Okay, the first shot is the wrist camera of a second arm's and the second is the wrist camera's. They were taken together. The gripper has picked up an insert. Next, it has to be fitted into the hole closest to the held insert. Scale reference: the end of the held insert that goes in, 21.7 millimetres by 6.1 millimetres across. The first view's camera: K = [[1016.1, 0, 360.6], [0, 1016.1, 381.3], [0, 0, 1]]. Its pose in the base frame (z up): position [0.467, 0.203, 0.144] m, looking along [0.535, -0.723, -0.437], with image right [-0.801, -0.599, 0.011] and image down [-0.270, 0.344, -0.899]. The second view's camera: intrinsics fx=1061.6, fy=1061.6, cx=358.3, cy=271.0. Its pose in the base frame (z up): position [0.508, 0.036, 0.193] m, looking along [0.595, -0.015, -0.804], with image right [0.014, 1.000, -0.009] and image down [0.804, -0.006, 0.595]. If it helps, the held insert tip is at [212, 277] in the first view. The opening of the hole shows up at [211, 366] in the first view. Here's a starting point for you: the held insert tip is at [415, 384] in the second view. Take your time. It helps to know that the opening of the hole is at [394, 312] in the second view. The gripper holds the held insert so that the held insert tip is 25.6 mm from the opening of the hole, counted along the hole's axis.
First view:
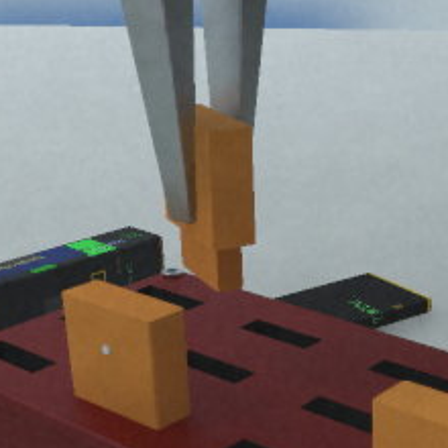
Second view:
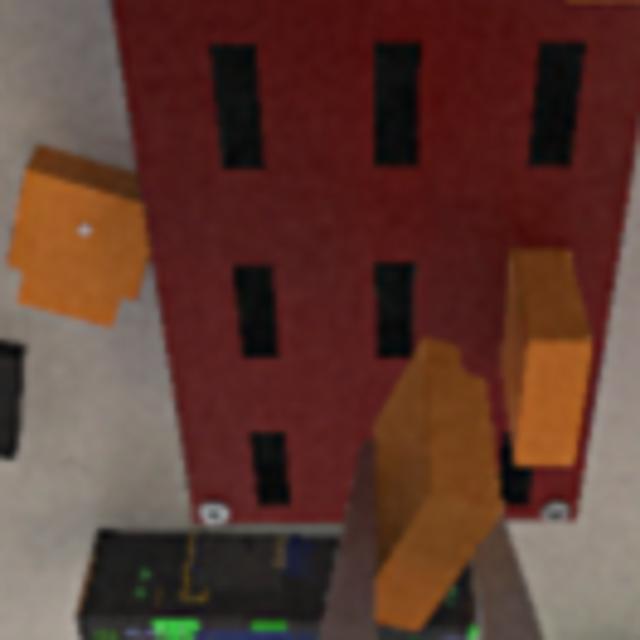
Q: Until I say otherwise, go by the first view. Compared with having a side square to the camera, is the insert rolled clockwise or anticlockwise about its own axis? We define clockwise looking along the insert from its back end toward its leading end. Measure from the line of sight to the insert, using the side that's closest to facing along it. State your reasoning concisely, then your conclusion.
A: Across its leading end, its midline runs from [200, 279] to [223, 275]
Square to the camera, that would run from [199, 277] to [224, 276]
So it's rolled about 22° anticlockwise
Answer: Anticlockwise
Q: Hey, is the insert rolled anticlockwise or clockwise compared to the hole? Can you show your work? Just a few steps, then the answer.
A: Across its leading end, its midline runs from [200, 279] to [223, 275]
Matched to the hole, that would run from [203, 280] to [220, 273]
So it's rolled about 22° clockwise
Answer: Clockwise
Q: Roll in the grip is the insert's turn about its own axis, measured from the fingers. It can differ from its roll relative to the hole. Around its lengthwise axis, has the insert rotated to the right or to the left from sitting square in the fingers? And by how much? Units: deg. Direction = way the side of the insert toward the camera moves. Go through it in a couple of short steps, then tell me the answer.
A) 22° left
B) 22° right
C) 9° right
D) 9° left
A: Across its leading end, its midline runs from [200, 279] to [223, 275]
Square in the fingers, that would run from [203, 280] to [220, 273]
So it's rolled about 22° to the left
Answer: A
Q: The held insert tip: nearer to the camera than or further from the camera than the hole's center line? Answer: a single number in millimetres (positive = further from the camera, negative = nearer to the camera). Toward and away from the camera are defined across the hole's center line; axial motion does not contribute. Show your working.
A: The first view: leading end at [212, 277], hole at [211, 366]
The second view: leading end at [415, 384], hole at [394, 312]
Let g be the gap along the axis, d the offset away from the first view's camera, and s the offset to the right in the first view
s ≈ 1.3 mm
In the first view it looks 20.9 mm out along the axis: 0.91 g + 0.42 d = 20.9
In the second view it looks 3.1 mm across the axis (right is positive): -0.72 d - 0.69 s = 3.1
Solving: g = 25.5 mm, d = -5.6 mm
Answer: -5.6
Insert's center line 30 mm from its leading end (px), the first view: [204, 149]
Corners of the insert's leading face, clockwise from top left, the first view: [183, 266], [206, 262], [241, 288], [218, 292]
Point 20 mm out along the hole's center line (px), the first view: [207, 291]
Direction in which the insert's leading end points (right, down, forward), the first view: [-0.01, 0.90, 0.44]
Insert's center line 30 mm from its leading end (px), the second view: [422, 525]
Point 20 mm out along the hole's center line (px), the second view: [396, 383]
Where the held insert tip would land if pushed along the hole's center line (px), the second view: [411, 291]
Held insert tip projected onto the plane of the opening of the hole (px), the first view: [217, 375]
